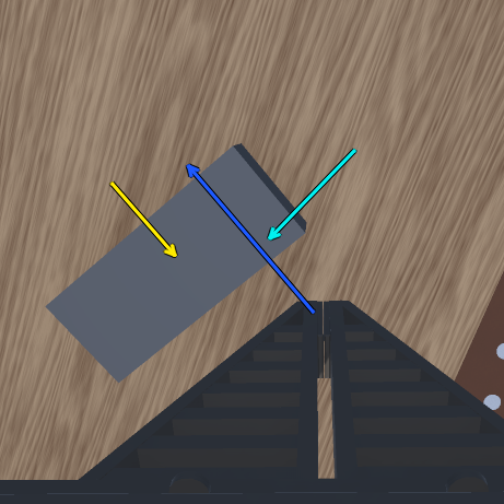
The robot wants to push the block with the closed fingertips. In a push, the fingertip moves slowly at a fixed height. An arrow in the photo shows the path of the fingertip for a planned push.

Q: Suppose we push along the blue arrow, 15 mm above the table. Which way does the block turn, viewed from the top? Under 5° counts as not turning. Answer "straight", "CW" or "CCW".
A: CCW
